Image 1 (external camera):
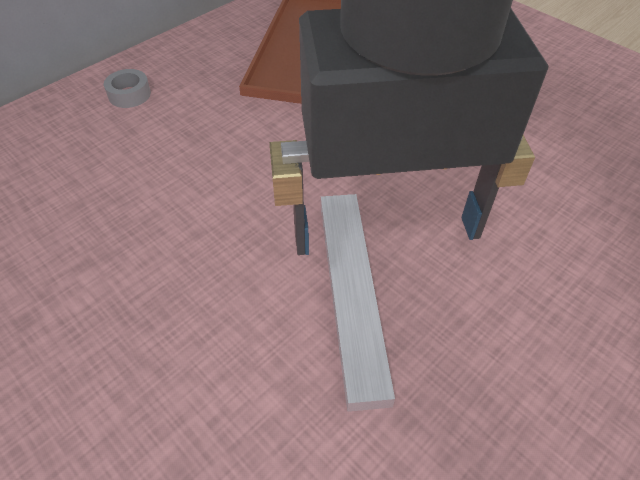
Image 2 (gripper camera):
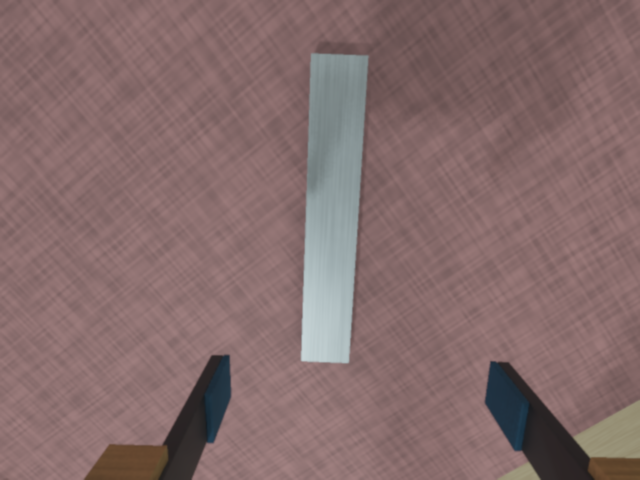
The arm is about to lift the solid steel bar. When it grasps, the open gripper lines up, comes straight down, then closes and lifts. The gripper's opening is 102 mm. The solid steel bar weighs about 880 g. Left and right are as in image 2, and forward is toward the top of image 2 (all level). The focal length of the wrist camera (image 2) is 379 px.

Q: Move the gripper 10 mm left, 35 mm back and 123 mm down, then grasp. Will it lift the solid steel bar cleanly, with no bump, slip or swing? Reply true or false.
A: false

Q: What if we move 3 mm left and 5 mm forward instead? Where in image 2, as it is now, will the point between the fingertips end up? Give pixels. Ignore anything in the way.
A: [351, 366]

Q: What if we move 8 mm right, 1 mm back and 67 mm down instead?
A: [362, 310]

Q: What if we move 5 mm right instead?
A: [371, 378]

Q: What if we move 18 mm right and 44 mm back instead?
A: [397, 469]

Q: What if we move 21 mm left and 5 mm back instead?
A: [306, 390]

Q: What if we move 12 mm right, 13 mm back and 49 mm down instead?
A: [372, 345]

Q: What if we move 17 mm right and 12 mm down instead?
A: [395, 361]
